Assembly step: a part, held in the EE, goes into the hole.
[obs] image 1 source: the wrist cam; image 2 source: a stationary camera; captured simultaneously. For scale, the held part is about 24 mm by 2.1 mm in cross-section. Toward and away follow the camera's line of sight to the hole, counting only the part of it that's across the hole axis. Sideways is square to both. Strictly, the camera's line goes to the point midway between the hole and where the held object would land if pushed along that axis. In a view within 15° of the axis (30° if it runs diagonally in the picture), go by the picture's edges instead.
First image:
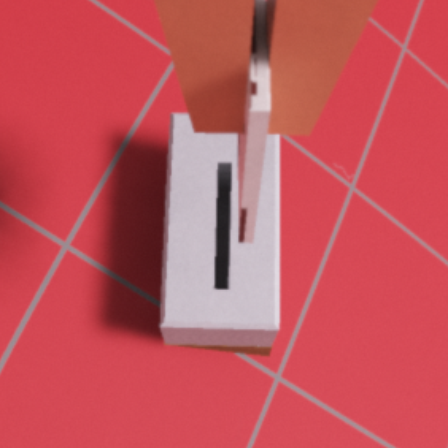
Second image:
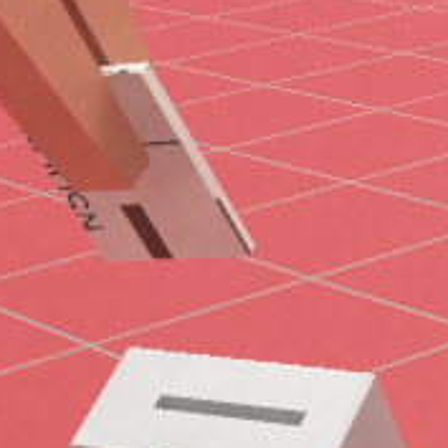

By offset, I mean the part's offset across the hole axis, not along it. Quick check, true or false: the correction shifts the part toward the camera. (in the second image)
True
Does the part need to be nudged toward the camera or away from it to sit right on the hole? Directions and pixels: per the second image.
Toward it
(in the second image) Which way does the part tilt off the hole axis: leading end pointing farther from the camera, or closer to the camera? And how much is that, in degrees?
Closer, 5°
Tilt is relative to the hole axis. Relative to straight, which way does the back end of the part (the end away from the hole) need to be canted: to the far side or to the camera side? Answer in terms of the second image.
Camera side
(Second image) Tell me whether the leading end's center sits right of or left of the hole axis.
Right
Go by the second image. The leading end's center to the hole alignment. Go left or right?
Left
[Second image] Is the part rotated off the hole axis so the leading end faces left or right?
Right
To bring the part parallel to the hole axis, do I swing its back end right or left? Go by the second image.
Right
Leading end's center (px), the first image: (245, 169)
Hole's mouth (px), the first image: (223, 224)
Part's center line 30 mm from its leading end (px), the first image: (256, 34)
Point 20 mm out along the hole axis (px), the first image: (225, 182)
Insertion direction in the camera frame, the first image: [-0.01, 0.21, 0.98]
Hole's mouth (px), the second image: (229, 410)
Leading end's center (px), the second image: (179, 254)
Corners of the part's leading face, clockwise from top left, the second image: (113, 252), (255, 246), (249, 257), (106, 262)
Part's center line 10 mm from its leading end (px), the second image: (146, 200)
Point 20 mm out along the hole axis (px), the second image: (183, 314)
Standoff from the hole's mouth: 29.2 mm
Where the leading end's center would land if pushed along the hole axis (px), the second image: (246, 397)
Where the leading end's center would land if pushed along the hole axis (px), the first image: (237, 233)
